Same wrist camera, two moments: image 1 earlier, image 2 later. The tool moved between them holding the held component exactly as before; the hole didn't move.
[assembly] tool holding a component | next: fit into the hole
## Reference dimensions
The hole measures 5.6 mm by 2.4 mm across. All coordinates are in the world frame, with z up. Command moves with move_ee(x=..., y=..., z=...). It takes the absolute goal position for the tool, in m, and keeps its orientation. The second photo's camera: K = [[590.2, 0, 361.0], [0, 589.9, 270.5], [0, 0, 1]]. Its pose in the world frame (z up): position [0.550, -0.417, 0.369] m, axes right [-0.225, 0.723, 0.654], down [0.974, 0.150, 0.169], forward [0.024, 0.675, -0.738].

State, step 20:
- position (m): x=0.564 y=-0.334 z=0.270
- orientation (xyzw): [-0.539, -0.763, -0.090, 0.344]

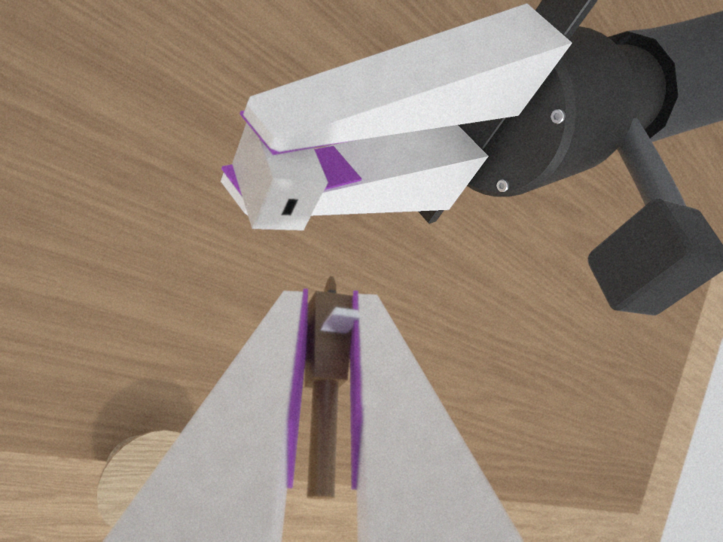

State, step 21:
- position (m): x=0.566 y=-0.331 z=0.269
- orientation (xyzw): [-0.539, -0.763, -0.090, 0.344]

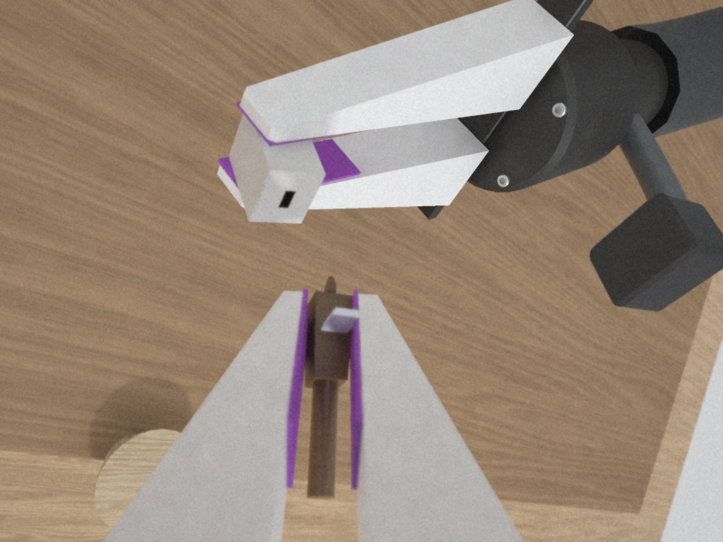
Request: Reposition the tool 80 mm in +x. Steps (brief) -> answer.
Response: Now at x=0.566 y=-0.331 z=0.269
Move by x=0.080 y=0.000 z=0.000
x: 0.566 + 0.080 = 0.646
y: -0.331 + 0.000 = -0.331
z: 0.269 + 0.000 = 0.269
So: move_ee(x=0.646, y=-0.331, z=0.269)
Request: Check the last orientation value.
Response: [-0.539, -0.763, -0.090, 0.344]
